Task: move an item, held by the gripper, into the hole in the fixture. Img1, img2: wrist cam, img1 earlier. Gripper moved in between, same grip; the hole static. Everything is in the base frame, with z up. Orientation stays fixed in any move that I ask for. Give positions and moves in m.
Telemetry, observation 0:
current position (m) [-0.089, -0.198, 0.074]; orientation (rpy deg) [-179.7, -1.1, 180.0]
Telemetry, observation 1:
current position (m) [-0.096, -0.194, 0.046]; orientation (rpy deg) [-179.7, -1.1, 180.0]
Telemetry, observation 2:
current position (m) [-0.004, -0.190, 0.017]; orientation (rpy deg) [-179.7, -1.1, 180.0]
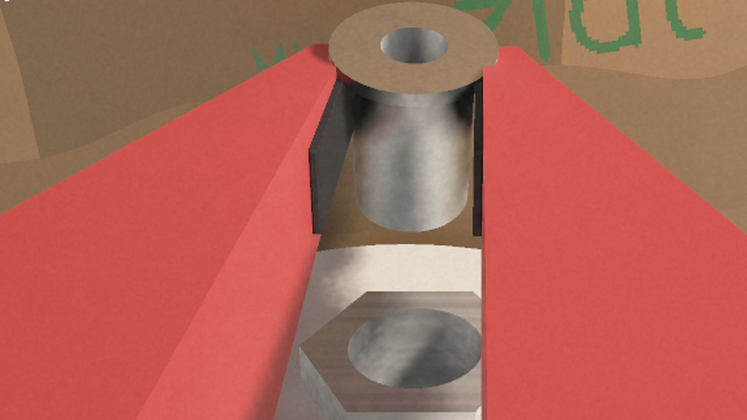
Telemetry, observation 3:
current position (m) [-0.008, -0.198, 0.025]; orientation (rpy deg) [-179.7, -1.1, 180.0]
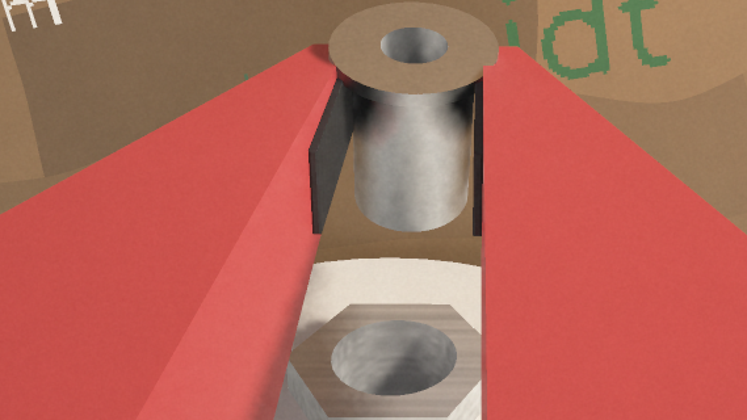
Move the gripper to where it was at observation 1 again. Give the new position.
[-0.096, -0.194, 0.046]
